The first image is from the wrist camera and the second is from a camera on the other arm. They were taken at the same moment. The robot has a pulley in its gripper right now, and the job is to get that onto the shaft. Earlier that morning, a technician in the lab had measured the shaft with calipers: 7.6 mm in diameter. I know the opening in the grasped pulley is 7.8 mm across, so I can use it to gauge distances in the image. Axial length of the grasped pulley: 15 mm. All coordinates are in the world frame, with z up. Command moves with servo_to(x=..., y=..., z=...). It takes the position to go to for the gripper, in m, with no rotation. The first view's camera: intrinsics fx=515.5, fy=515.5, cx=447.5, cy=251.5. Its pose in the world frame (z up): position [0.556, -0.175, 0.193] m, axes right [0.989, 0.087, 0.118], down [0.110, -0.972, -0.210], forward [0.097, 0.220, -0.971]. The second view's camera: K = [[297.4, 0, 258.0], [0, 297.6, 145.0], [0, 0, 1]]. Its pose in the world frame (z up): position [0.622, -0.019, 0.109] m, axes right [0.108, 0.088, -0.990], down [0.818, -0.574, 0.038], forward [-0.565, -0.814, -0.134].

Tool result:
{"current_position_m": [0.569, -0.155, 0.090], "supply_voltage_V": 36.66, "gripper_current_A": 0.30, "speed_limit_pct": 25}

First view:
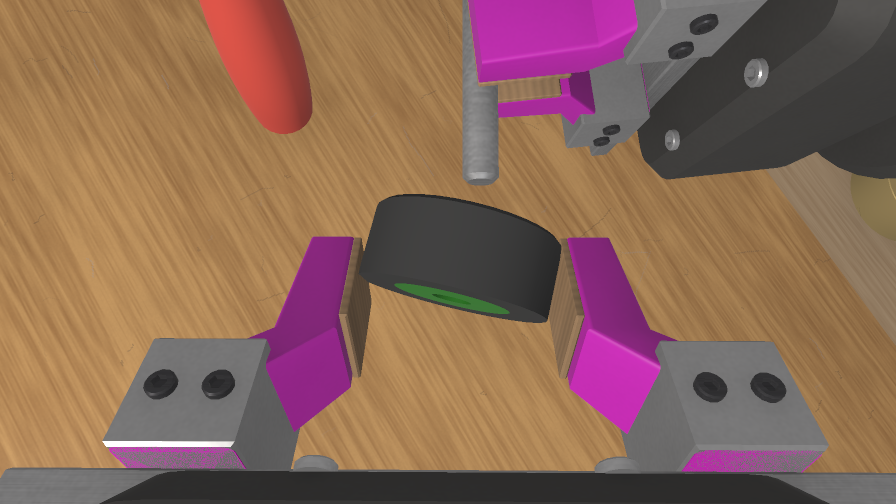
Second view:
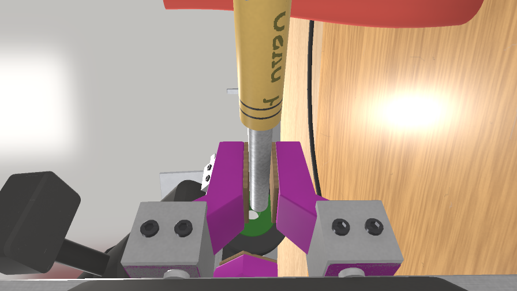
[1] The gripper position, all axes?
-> [0.569, -0.155, 0.090]

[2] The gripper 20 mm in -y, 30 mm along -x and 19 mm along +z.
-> servo_to(x=0.539, y=-0.175, z=0.109)

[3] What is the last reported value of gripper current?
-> 0.30 A

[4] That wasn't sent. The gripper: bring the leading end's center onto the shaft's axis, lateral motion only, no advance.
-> servo_to(x=0.572, y=-0.155, z=0.087)
